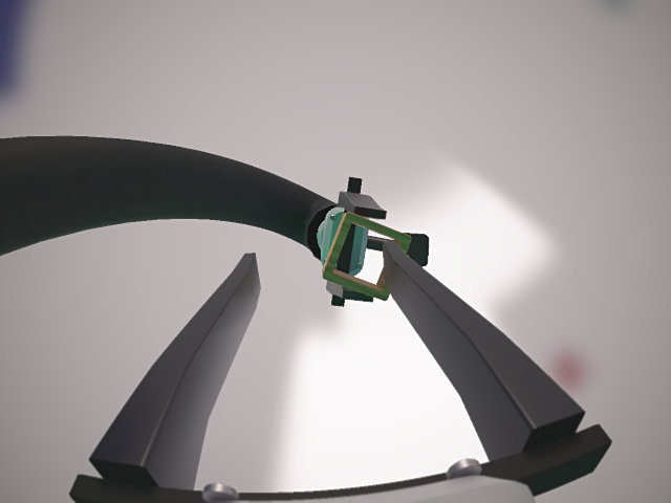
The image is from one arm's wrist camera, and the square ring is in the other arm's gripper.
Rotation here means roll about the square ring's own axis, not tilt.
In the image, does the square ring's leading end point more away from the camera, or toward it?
Toward

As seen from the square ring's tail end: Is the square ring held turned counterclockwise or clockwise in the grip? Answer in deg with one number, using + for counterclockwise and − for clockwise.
+13
